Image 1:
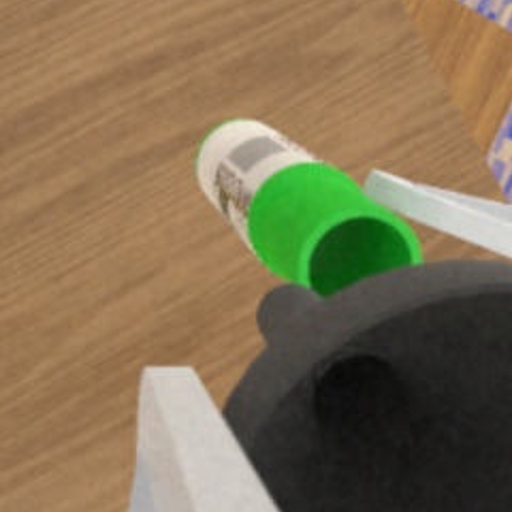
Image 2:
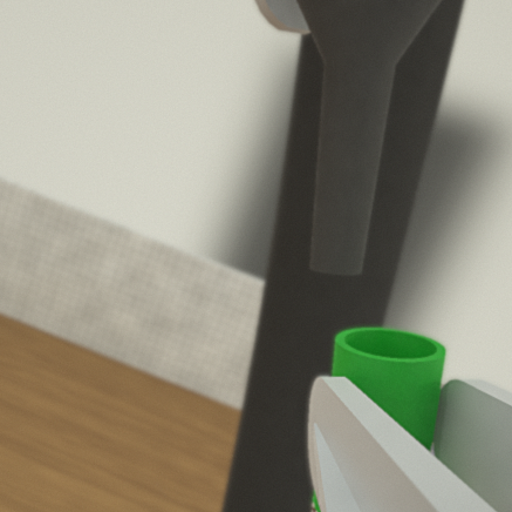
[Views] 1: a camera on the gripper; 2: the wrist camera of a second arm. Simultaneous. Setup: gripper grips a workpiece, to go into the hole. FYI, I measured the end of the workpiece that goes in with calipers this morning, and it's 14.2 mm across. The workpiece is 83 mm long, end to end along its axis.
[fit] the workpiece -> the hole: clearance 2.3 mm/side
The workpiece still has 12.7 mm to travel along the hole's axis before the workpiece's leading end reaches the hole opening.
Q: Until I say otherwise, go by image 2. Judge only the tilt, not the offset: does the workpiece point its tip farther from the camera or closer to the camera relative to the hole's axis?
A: closer
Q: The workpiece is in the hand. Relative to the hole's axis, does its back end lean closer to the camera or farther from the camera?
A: farther
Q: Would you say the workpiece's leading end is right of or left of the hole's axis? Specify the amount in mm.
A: left, 13.0 mm
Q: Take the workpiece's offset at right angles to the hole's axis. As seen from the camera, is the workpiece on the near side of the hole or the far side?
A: far
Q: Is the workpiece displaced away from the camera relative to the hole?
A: Yes
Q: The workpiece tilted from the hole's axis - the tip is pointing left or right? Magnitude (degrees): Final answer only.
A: left, 1°
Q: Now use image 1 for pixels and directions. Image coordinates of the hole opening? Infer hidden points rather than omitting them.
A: [360, 268]
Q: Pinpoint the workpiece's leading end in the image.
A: [289, 315]
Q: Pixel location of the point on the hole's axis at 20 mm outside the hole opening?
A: [396, 299]
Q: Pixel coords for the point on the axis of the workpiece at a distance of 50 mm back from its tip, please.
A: [378, 421]
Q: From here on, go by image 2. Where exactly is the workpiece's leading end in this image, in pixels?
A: [335, 270]
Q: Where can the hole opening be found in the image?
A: [389, 343]
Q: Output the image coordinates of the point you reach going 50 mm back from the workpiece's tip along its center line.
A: [364, 23]
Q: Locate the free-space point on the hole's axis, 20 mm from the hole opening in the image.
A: [401, 248]
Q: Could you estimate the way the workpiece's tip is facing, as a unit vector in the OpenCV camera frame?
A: [-0.06, 0.96, 0.27]
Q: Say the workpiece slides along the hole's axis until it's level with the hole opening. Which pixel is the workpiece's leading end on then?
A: [330, 324]
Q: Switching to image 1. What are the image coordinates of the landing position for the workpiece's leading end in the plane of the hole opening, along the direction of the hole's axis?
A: [273, 294]
